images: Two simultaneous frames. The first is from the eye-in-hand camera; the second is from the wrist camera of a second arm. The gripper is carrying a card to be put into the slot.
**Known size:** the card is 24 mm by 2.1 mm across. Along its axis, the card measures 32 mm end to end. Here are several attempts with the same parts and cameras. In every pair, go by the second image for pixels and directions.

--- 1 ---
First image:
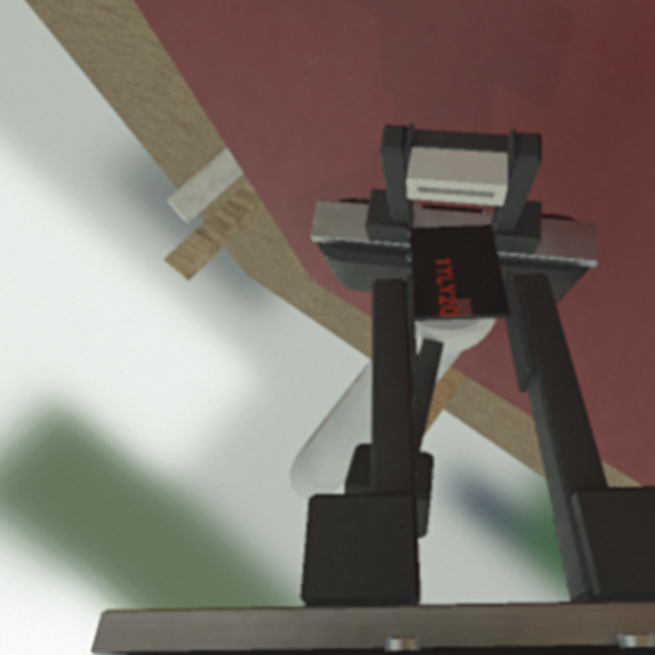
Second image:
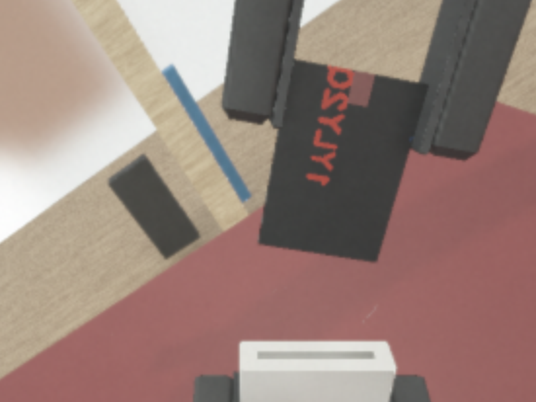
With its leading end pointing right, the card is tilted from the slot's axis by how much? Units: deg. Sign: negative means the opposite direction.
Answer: -8
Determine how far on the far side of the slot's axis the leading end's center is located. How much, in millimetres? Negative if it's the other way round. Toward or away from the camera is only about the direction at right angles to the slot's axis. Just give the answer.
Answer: 7.2
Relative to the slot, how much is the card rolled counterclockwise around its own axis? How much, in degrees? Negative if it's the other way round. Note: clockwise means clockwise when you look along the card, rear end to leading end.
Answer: 0
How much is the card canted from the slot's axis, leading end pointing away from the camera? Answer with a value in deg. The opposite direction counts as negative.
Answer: -10
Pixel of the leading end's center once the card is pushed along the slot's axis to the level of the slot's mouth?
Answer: (309, 335)
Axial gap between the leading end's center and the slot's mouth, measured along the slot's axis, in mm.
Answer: 20.0 mm

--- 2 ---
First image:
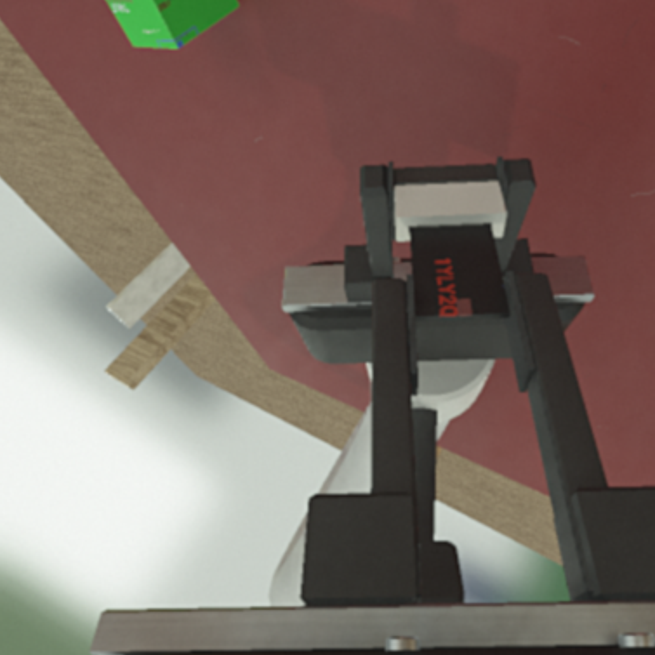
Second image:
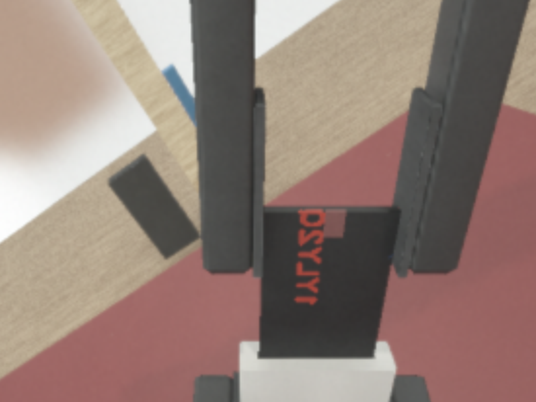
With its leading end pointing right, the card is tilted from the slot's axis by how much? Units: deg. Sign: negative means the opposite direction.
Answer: 0
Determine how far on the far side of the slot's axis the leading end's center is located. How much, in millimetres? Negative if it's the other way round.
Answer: 0.0
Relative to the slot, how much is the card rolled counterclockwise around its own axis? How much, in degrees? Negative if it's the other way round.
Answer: 0
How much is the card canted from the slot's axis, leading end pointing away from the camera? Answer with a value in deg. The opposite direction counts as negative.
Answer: 0
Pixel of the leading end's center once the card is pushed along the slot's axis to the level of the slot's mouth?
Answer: (315, 355)
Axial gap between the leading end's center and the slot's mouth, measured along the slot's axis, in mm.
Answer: 0.2 mm

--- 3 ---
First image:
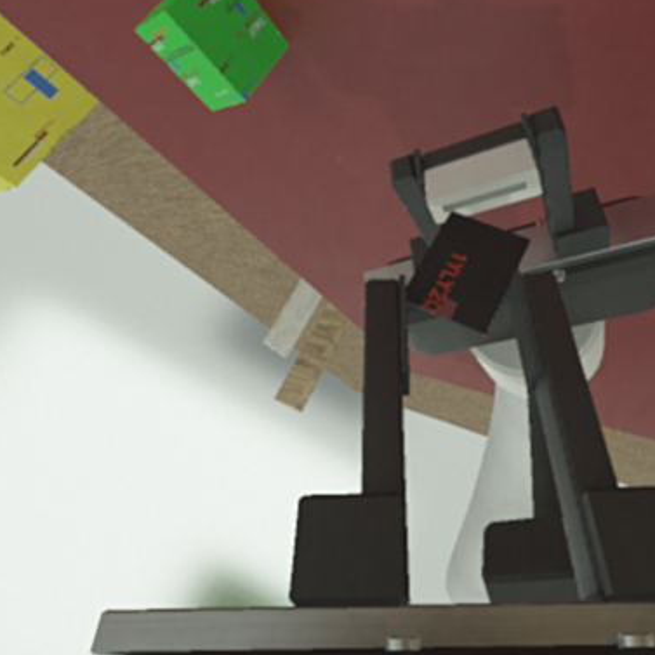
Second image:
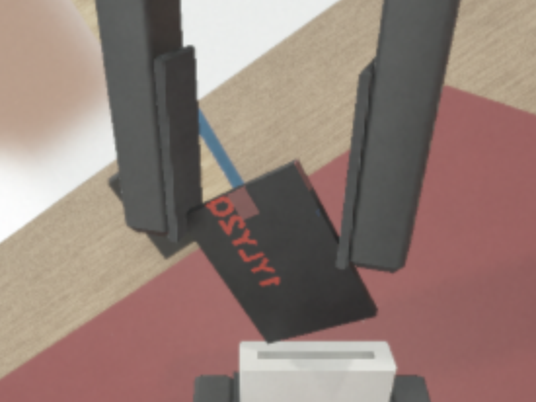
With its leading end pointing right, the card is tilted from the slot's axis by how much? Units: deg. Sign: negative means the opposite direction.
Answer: 31
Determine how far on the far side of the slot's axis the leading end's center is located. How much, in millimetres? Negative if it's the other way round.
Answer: -3.0
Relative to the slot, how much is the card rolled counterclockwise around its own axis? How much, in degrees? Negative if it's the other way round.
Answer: -19
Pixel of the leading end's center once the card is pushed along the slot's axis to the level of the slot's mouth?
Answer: (316, 364)
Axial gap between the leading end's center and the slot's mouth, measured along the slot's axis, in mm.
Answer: 8.9 mm

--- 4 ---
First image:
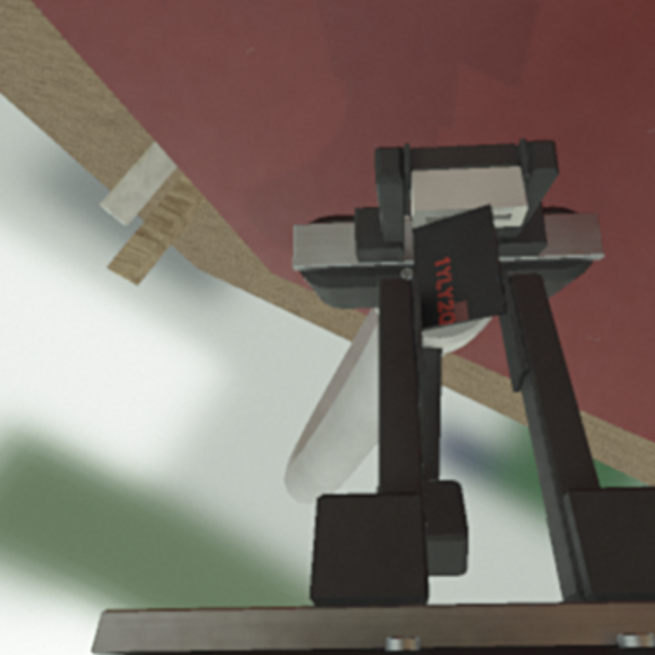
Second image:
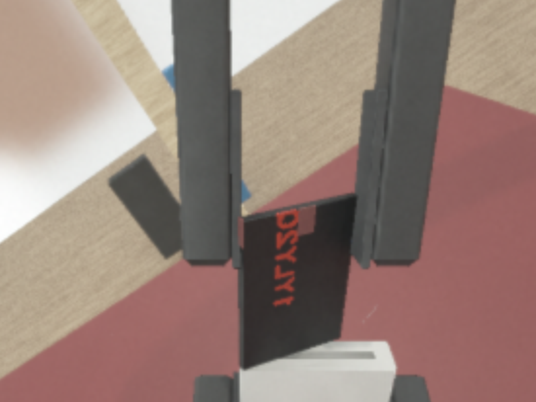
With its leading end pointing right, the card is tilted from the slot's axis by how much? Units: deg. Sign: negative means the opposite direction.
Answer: 0
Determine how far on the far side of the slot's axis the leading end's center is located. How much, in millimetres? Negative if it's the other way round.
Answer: 0.2
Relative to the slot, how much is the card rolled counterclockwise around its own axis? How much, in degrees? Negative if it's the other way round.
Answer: 28
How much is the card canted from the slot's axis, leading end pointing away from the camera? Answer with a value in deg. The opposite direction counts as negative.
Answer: 0
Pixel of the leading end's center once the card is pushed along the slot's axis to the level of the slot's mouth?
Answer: (291, 352)
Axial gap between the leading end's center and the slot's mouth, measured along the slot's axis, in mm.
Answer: 0.1 mm
